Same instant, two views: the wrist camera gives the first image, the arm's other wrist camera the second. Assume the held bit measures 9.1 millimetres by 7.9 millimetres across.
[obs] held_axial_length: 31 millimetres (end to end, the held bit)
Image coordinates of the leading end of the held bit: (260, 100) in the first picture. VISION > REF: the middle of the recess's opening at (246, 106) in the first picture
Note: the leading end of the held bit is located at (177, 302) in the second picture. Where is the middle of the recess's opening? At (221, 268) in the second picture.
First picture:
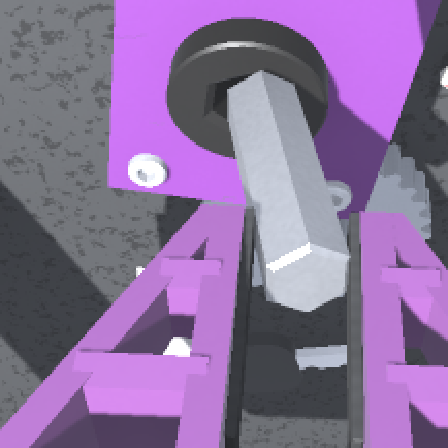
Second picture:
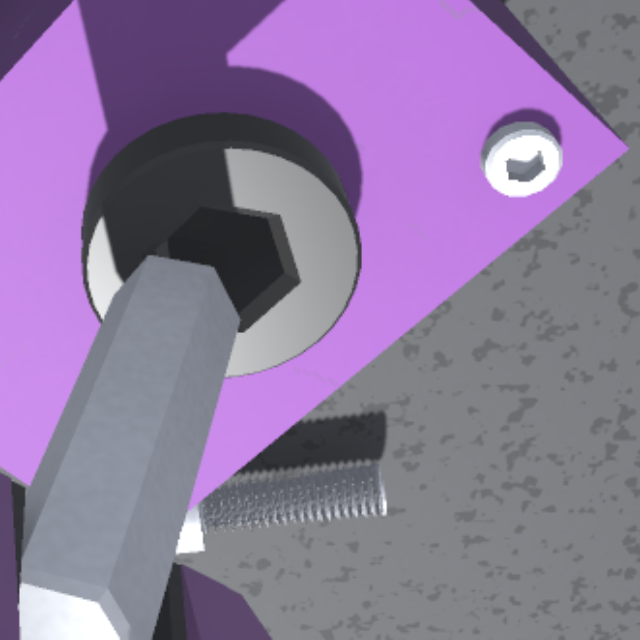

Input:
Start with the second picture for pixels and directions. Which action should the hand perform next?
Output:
Tilt the held bit's tail end 15 degrees to the right, pivoting on its leading end. Turn it 8 degrees clockwise, as seen from its tail end. Move the held bit 0.3 cm to the right and 0.1 cm toward the viewer. Then guide it straight in.
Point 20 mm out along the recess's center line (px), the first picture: (234, 234)
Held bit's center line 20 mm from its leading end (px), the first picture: (289, 208)
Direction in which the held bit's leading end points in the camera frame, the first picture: [-0.18, -0.60, 0.78]
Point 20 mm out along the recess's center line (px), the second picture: (254, 451)
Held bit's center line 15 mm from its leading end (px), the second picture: (129, 438)
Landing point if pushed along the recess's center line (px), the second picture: (176, 287)
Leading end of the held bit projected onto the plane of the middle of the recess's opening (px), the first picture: (261, 89)

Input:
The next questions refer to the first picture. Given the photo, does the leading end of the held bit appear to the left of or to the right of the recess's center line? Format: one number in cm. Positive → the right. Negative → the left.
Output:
0.2

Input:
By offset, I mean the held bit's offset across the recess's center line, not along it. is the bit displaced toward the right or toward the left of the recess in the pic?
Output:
toward the right
